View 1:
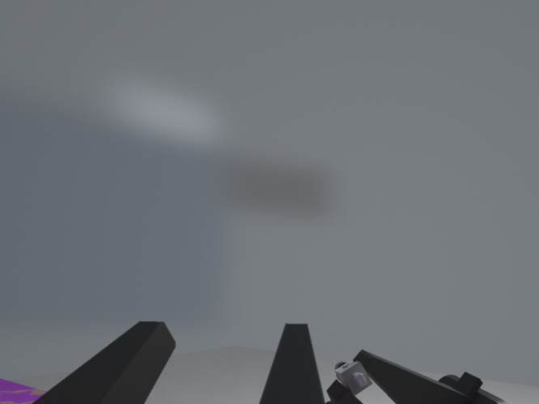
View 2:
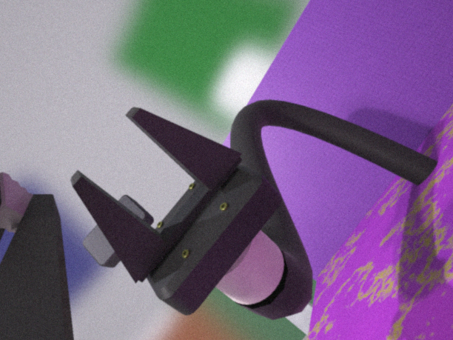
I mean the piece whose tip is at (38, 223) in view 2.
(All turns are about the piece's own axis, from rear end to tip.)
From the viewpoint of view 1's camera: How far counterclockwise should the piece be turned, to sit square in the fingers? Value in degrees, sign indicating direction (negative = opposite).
17
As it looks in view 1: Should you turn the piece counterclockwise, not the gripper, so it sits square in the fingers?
yes
